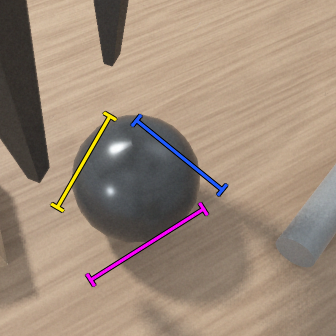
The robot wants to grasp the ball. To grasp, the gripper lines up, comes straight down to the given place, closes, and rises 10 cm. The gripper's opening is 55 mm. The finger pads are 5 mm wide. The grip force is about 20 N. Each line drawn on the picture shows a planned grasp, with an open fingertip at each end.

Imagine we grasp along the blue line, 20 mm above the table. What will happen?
A finger catches its edge, and pushes it aside.
